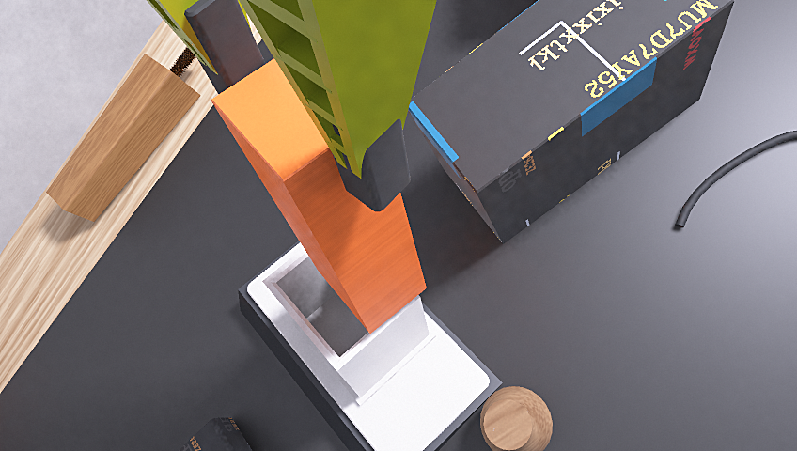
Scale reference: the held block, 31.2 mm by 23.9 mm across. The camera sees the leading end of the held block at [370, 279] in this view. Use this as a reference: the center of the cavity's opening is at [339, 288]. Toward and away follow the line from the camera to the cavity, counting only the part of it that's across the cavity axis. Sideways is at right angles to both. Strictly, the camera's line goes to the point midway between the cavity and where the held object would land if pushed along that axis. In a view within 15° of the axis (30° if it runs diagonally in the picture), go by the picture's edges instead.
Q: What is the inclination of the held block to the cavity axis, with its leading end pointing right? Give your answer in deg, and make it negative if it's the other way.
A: 0.6

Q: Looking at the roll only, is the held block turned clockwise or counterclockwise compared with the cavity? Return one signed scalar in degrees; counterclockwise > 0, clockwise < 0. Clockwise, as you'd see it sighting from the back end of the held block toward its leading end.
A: -2.6

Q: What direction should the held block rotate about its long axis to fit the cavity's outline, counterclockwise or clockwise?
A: Counterclockwise

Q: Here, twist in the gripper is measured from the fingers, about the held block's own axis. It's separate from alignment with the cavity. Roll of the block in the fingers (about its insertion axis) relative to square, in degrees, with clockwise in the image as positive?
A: 9.4°

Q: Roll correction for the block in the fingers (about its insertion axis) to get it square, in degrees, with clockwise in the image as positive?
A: -9.4°

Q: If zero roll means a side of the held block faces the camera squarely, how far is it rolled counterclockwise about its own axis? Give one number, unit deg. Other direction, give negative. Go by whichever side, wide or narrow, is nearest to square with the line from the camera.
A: 14.9

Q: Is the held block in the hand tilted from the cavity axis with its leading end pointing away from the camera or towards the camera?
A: Towards
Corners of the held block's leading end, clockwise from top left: [318, 270], [371, 230], [426, 288], [370, 334]
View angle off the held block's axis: 27.8°
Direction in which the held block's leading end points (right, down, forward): [0.16, 0.51, 0.84]
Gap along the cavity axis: 3.0 mm
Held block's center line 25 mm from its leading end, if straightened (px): [357, 247]
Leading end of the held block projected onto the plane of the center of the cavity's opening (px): [372, 282]
